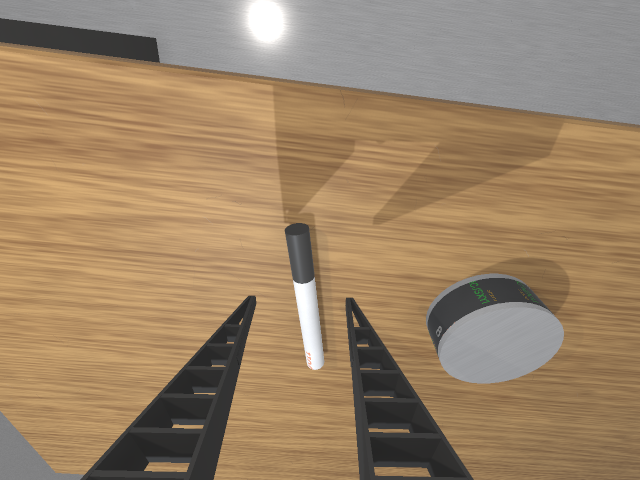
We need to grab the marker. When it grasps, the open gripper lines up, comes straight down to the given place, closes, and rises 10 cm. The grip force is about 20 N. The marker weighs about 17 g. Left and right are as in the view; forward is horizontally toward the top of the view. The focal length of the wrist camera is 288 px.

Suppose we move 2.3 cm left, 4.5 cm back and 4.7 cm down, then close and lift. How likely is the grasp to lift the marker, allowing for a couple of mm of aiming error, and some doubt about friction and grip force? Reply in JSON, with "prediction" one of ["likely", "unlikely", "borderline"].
{"prediction": "unlikely"}

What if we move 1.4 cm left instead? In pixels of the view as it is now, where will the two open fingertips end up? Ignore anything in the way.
(230, 299) and (320, 301)

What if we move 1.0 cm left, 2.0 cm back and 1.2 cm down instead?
(247, 308) and (326, 310)

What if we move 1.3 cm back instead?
(258, 315) and (344, 317)

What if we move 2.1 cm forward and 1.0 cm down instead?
(255, 259) and (346, 261)
